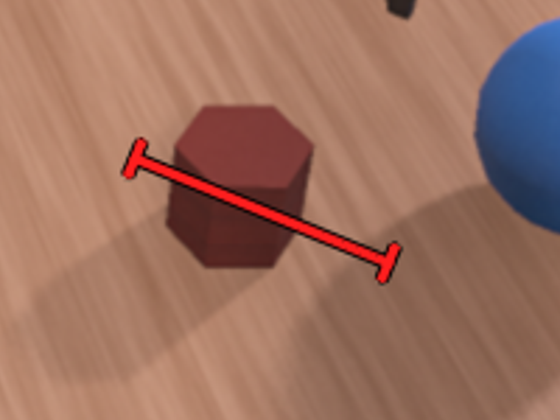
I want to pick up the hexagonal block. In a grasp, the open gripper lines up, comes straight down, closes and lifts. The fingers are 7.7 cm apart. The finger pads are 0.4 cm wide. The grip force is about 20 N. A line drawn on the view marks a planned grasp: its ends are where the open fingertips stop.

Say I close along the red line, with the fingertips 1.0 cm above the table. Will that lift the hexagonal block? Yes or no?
Yes
